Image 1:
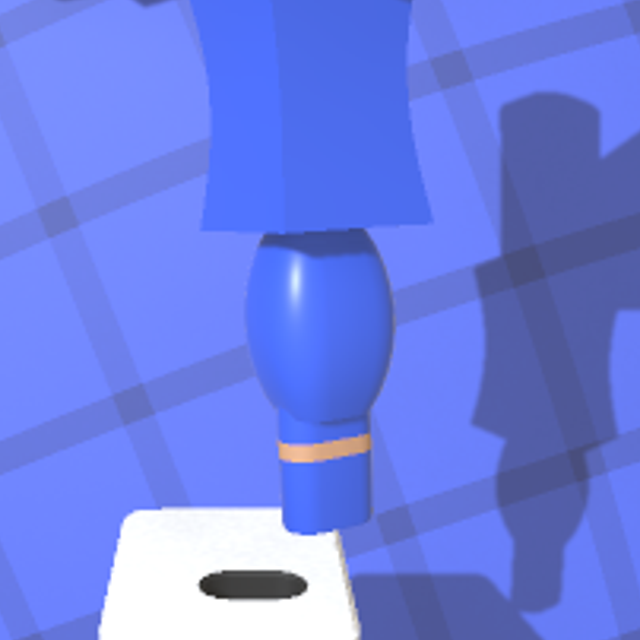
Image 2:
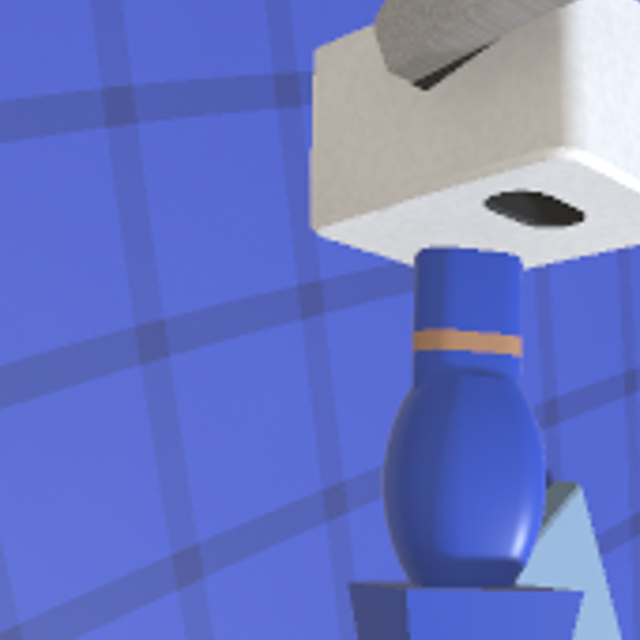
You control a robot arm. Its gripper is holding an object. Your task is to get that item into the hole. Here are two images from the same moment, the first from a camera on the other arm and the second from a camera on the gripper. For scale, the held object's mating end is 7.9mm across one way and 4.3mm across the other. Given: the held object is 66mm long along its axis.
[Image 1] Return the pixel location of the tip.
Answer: (328, 522)

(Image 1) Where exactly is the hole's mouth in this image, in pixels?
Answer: (253, 584)

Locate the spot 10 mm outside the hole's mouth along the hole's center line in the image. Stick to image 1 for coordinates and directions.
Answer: (254, 469)

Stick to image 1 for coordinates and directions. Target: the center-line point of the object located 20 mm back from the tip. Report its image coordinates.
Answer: (317, 275)

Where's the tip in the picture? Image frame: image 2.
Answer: (469, 255)

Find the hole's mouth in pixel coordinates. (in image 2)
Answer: (535, 210)

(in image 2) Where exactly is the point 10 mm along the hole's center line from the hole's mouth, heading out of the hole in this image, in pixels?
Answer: (537, 336)

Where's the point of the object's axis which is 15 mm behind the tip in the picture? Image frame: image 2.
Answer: (464, 461)

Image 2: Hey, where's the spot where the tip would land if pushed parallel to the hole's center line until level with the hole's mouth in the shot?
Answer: (468, 191)

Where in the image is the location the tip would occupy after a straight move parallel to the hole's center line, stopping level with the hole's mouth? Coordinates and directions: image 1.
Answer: (326, 577)

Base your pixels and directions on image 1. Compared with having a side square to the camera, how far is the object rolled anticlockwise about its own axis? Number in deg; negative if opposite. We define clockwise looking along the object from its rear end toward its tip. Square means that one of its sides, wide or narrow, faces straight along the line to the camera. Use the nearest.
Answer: 32

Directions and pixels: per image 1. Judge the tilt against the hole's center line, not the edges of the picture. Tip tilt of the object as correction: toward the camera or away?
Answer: As correction, the tip should be tilted 5° away from the camera.

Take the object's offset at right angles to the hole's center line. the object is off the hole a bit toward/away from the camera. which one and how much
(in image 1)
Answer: away, 1.7 mm

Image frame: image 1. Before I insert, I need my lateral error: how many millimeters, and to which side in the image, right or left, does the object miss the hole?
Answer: 6.0 mm, right

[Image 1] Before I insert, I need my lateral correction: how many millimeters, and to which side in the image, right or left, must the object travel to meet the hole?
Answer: 6.0 mm, left

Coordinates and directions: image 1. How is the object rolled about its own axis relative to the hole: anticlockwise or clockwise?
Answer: Anticlockwise

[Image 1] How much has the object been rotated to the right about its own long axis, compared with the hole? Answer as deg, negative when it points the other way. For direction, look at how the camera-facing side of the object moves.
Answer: 28

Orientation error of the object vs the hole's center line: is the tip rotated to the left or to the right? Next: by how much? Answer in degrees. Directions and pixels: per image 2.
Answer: 1° right
